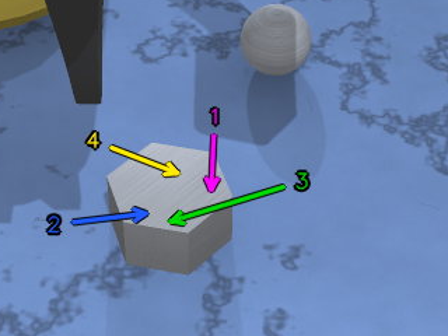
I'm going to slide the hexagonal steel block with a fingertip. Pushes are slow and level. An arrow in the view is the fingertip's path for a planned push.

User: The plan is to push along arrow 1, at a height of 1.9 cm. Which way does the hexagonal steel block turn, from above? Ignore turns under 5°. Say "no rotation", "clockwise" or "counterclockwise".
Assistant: clockwise
